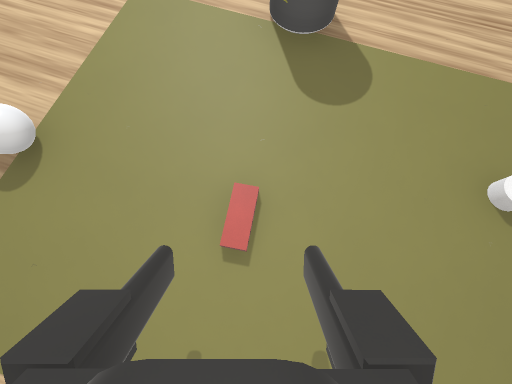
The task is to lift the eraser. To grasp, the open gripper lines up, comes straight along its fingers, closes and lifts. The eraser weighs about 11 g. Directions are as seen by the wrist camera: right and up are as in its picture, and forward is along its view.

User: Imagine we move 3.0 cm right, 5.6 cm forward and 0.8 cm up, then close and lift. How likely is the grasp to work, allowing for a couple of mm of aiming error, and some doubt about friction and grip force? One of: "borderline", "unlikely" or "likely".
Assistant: unlikely

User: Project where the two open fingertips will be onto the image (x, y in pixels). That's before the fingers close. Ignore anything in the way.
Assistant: (233, 233) and (327, 233)

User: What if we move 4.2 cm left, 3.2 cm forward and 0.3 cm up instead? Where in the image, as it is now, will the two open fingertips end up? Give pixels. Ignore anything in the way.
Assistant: (129, 245) and (236, 246)

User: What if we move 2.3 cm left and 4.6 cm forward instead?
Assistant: (163, 246) and (261, 246)
